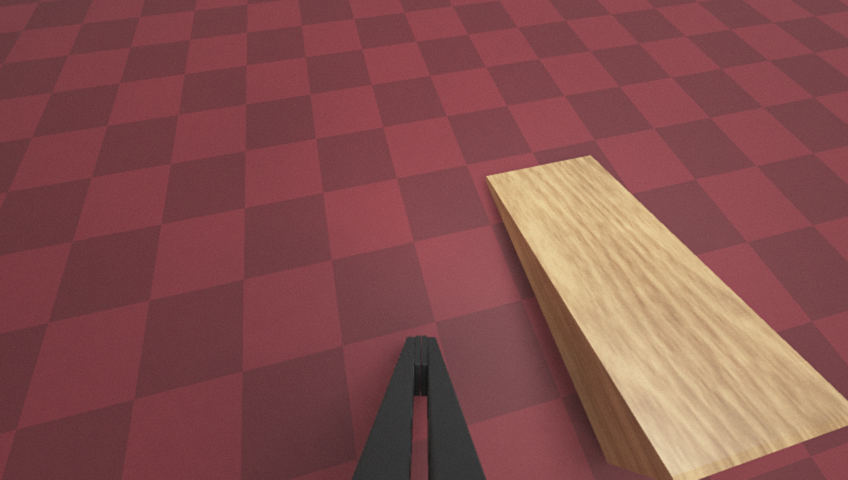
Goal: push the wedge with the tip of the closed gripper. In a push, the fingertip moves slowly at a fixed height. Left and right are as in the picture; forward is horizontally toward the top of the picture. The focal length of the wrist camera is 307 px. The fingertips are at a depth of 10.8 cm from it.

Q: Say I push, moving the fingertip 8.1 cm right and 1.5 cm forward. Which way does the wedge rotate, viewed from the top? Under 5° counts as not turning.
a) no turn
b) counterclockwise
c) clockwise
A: a

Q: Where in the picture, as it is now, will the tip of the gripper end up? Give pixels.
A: (636, 308)

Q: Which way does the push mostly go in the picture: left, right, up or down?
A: right

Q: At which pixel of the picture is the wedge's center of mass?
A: (631, 306)
